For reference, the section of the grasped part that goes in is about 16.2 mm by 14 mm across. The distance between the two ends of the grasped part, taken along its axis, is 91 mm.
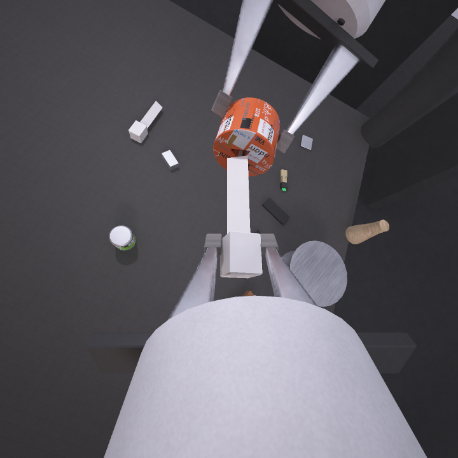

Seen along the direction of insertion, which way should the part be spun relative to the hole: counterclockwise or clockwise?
It should be spun clockwise.
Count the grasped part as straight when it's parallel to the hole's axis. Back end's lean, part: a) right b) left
a
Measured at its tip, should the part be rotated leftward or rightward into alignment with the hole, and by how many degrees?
Rightward, 14°
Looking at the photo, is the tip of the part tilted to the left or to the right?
To the left.
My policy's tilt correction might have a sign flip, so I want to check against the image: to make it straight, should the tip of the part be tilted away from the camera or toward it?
The tip should be tilted away from the camera.
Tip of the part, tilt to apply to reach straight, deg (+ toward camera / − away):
-5°
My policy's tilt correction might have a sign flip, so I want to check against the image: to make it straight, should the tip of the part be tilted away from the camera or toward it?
The tip should be tilted away from the camera.
